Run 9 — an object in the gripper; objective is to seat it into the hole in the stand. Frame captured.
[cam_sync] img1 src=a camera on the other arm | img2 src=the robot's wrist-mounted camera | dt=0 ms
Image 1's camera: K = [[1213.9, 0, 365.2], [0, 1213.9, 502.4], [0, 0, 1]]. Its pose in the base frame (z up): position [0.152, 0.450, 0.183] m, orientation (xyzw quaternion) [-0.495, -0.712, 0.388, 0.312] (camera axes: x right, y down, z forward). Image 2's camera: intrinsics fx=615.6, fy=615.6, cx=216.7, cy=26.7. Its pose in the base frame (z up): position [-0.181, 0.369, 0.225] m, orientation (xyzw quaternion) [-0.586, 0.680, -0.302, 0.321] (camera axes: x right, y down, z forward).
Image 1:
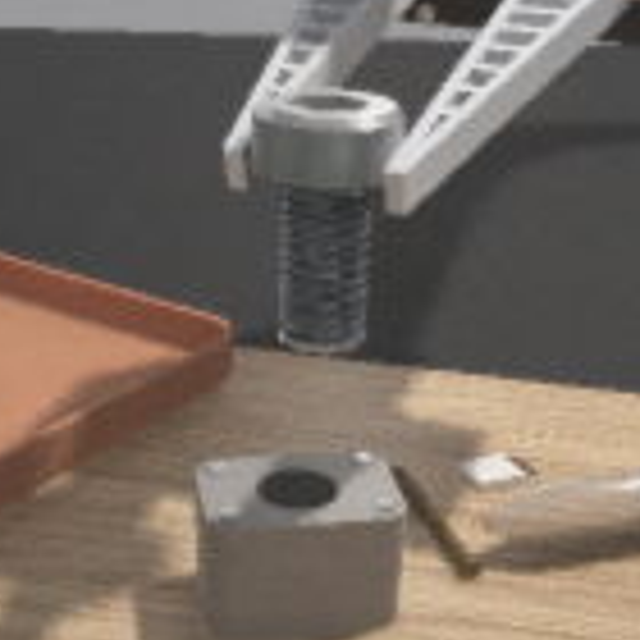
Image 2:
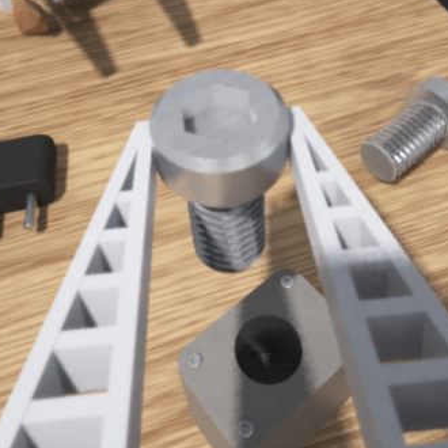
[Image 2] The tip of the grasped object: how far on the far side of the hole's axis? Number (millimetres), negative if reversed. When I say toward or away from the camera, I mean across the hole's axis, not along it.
8.3

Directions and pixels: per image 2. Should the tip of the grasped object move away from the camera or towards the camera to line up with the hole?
Towards

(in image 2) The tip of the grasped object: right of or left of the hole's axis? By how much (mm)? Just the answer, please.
8.0 mm left

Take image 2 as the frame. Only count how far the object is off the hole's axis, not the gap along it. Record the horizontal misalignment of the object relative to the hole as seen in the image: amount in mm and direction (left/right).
8.0 mm left

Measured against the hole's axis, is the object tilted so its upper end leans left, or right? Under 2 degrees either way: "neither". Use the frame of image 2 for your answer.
neither
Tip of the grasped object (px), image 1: (321, 337)
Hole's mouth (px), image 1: (297, 488)
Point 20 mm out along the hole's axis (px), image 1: (300, 416)
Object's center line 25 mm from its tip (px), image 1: (325, 226)
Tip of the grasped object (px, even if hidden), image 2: (229, 241)
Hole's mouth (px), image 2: (268, 348)
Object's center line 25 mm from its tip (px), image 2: (224, 183)
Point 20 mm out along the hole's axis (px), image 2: (266, 315)
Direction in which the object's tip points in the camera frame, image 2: [0.07, 0.78, 0.62]
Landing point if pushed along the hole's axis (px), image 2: (239, 323)
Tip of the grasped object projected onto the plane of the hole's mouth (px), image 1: (313, 511)
